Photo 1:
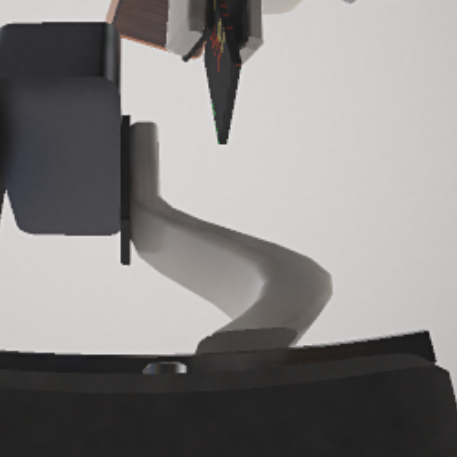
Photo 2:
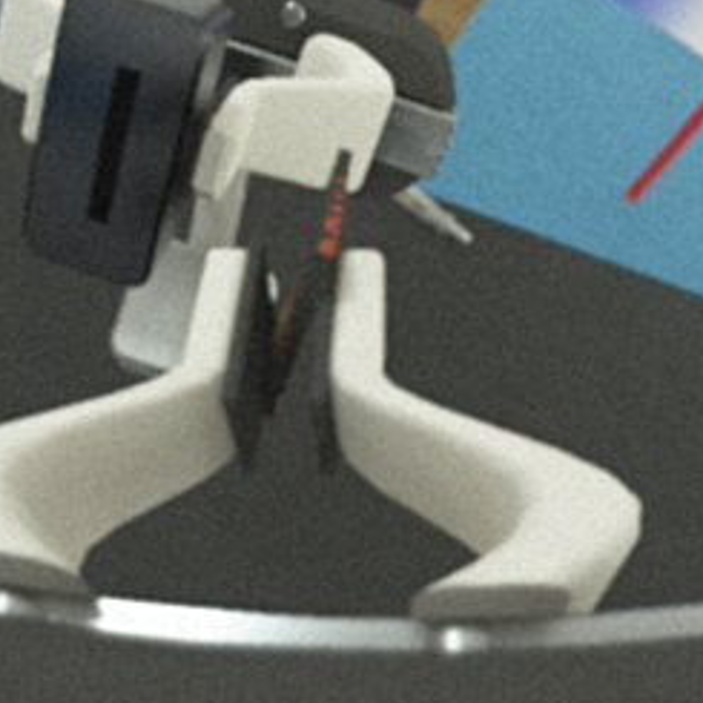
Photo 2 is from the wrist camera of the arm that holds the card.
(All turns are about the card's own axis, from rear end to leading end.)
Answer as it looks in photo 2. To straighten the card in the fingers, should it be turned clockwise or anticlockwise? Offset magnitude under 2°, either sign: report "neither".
Anticlockwise

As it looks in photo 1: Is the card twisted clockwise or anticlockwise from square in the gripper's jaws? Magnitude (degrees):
20° anticlockwise
